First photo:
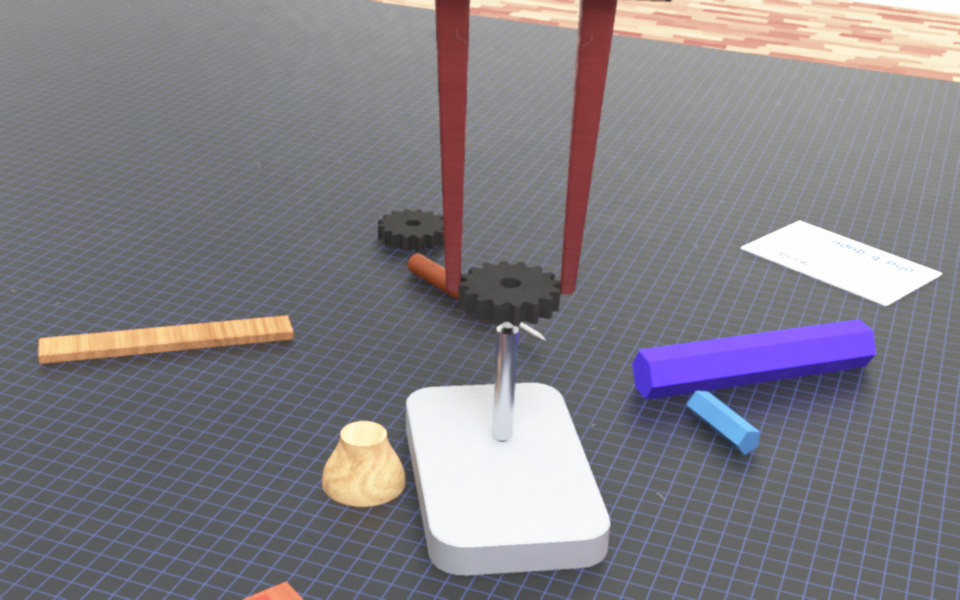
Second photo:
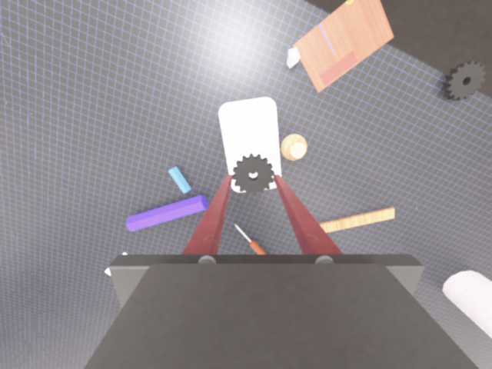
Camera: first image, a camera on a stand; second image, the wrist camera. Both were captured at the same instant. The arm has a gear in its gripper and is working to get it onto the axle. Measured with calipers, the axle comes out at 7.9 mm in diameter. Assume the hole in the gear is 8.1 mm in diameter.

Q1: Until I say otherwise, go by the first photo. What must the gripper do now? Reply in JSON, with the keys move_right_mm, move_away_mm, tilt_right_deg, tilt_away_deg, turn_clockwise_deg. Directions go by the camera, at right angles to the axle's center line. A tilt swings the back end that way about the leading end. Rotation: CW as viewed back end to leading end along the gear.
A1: {"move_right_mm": 0.0, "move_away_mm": 0.0, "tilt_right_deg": 0, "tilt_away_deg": 0, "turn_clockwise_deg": 0}
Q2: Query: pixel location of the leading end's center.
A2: [509, 302]
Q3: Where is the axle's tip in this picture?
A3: [508, 325]
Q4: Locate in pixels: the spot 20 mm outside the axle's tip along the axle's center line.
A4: [510, 275]
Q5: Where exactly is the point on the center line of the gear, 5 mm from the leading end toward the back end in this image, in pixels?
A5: [509, 289]
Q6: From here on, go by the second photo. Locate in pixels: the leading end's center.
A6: [253, 173]
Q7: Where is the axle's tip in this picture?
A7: [252, 170]
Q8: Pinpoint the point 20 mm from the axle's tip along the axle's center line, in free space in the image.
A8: [253, 177]
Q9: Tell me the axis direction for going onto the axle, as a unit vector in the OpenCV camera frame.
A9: [0.00, -0.35, 0.94]
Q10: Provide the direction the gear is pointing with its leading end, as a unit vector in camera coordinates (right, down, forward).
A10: [0.00, -0.35, 0.94]
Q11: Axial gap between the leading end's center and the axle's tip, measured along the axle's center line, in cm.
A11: 0.92 cm
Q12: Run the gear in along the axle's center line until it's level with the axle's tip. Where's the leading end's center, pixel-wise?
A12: [252, 170]
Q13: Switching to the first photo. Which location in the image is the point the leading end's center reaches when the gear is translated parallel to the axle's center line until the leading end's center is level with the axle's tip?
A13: [507, 325]
